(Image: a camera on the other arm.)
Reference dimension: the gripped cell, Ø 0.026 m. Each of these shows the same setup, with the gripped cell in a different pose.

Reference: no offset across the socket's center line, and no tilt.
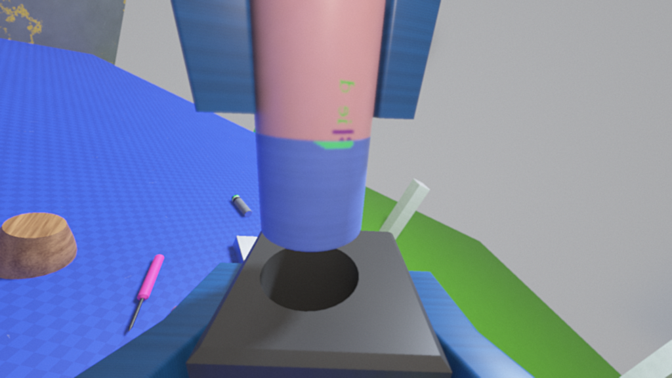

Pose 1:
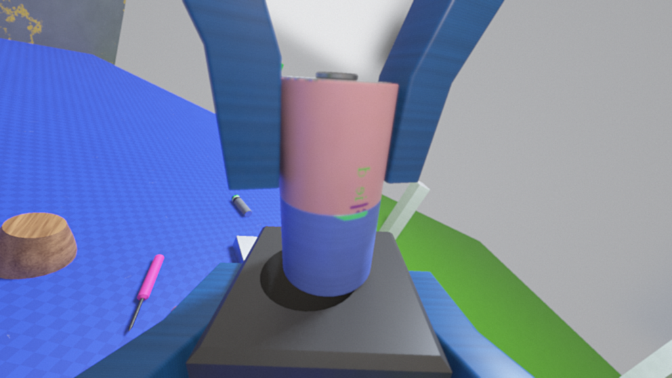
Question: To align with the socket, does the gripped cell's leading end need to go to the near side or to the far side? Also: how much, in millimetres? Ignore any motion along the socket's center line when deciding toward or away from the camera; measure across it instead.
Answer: 3.2 mm to the near side
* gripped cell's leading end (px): (327, 261)

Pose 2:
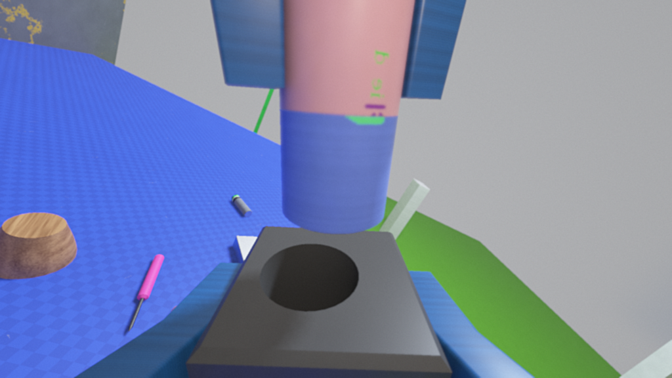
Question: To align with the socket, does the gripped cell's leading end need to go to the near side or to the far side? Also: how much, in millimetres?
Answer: 0.2 mm to the far side
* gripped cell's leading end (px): (333, 208)

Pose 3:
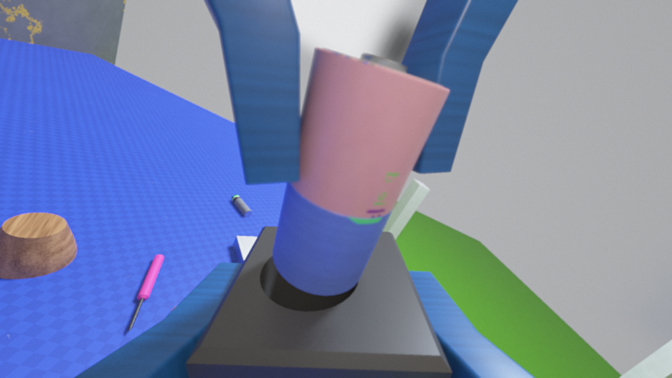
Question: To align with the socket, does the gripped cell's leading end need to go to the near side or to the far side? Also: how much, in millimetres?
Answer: 0.7 mm to the near side
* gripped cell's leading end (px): (318, 255)

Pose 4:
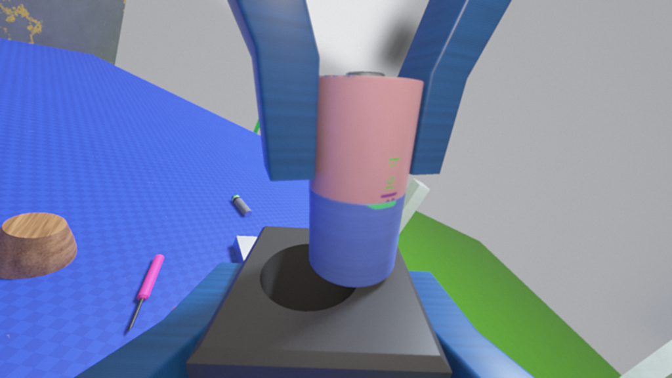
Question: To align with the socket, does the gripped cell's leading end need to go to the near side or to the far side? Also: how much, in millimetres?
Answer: 5.8 mm to the near side
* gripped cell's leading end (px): (351, 256)

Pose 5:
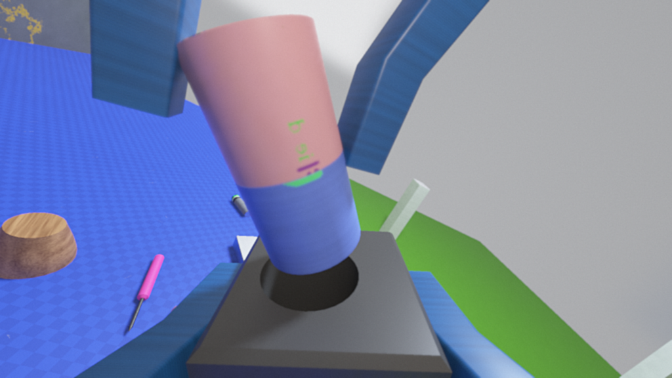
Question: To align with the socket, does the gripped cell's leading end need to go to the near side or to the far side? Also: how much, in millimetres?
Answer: 1.8 mm to the near side
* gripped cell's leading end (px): (315, 239)

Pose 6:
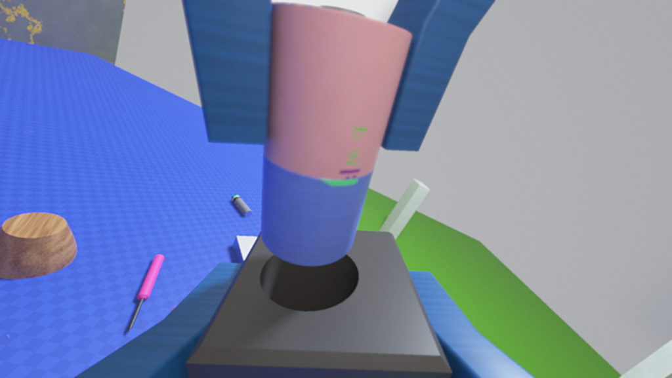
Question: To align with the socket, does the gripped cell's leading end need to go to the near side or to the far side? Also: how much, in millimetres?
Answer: 3.2 mm to the near side
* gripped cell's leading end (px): (308, 231)

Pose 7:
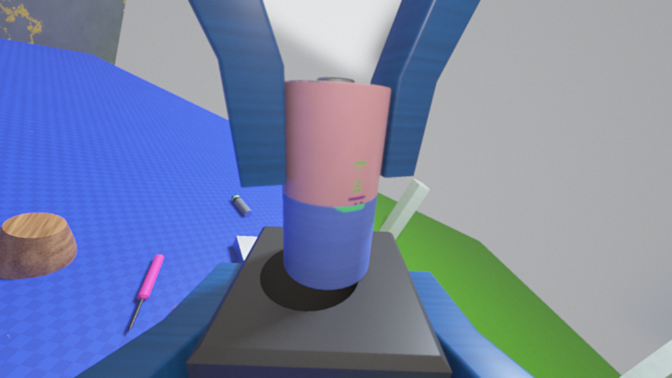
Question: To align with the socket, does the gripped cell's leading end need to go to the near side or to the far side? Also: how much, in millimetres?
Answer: 5.3 mm to the near side
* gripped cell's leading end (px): (326, 259)
